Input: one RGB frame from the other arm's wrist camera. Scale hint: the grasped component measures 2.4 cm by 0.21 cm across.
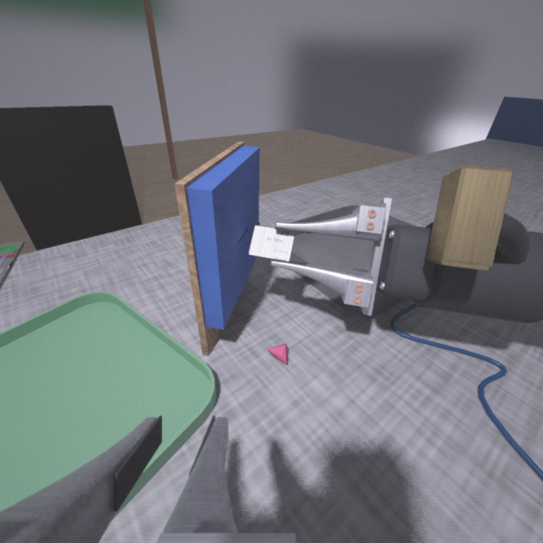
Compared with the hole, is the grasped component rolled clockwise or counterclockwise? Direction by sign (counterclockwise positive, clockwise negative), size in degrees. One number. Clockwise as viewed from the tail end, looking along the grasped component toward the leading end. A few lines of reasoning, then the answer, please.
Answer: Across its leading end, its midline runs from [248, 254] to [255, 225]
Matched to the hole, that would run from [247, 247] to [255, 233]
So it's rolled about 42° counterclockwise
=> 42
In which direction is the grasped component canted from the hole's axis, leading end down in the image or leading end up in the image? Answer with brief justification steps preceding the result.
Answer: Leading end at [252, 240]
30 mm back along its center line: [289, 246]
If it were straight, that would be at [289, 245]
The difference has a component of 1.5 px down in the image
At about 1.31 px/mm, that's 1.5 / 1.31 = 1.1 mm
Its tail end leans asin(1.1 / 30) = 2° that way, so its leading end points up in the image
=> up
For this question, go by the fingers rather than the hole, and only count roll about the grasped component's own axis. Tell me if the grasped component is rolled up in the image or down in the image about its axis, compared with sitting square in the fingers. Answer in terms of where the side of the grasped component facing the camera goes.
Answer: up
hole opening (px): [243, 235]
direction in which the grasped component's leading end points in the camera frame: [-0.97, -0.18, 0.13]
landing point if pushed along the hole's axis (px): [242, 238]
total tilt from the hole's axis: 2°
